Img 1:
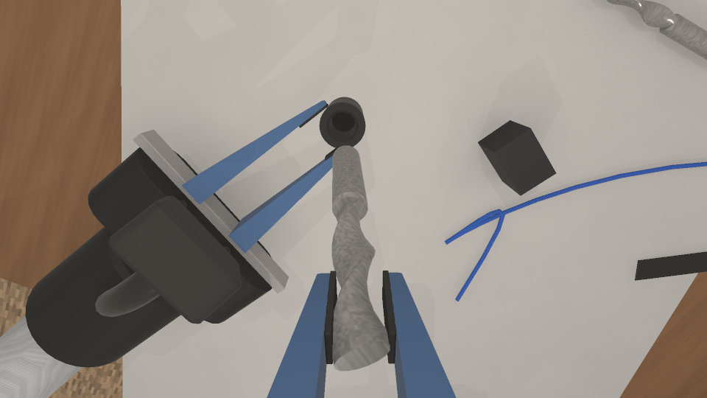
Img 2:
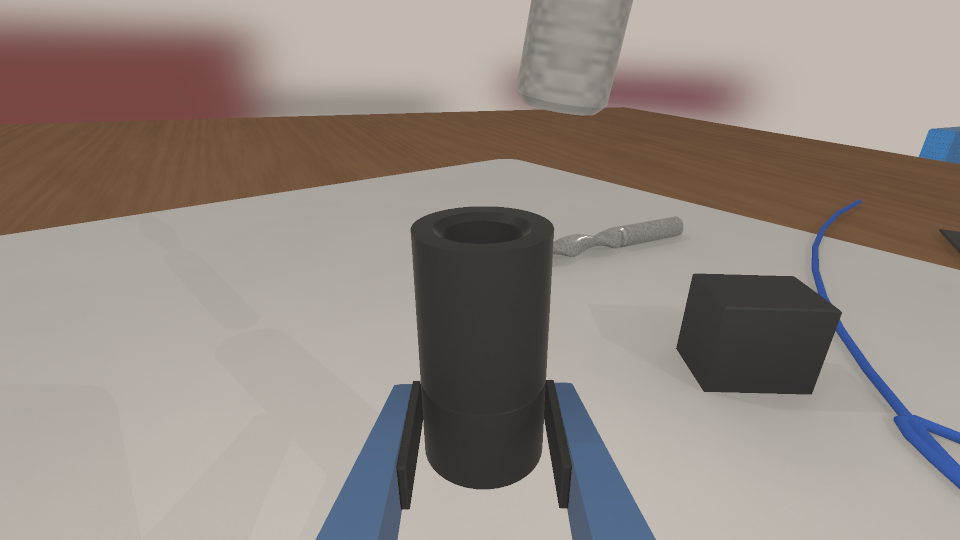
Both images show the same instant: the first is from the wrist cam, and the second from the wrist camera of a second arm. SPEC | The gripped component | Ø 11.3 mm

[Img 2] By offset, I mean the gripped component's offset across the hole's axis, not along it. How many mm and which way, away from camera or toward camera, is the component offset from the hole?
4 mm toward the camera.
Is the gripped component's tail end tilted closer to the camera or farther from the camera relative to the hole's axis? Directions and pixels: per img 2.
closer
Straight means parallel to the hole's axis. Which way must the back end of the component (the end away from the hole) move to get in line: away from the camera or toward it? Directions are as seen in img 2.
Away from the camera
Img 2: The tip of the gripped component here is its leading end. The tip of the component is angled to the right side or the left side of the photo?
It is angled to the left side.
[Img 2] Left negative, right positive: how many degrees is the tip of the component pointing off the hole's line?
-9°
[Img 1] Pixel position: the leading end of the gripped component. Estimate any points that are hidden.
x=346, y=157
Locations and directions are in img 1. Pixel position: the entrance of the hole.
x=342, y=126
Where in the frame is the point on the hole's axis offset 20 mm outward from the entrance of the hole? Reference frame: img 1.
x=341, y=132
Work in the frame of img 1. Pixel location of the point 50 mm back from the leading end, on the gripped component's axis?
x=350, y=218
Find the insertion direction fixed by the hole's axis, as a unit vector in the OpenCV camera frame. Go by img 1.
[0.00, -0.32, 0.95]
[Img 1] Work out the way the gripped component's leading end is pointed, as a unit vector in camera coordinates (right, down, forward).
[-0.05, -0.46, 0.88]
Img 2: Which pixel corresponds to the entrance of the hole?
x=482, y=226
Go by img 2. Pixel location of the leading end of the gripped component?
x=559, y=107
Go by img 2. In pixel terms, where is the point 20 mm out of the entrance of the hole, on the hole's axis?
x=481, y=81
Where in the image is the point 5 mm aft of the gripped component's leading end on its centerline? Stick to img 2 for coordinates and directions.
x=568, y=64
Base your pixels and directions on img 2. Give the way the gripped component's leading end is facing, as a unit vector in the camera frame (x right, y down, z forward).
[-0.14, 0.88, 0.45]
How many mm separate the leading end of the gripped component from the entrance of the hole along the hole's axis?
17 mm
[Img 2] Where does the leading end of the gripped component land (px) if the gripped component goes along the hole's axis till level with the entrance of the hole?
x=552, y=237
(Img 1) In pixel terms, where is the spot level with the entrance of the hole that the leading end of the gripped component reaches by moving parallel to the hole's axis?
x=346, y=149
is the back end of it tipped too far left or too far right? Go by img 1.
right
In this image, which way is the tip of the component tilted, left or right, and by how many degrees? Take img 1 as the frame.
Left, 3 degrees
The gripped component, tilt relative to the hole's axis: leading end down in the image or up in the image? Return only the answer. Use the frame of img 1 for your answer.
up
